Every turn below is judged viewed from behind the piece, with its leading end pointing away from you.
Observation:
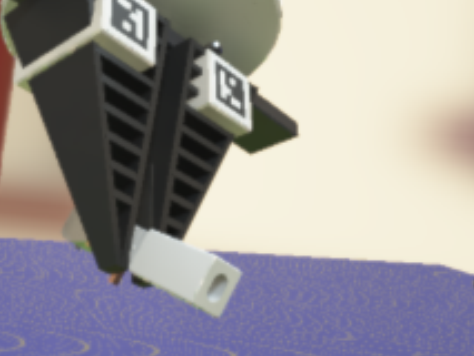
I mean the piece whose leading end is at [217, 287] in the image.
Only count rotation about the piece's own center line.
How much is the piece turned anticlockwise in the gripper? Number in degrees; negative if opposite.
5
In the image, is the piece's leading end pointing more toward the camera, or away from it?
toward
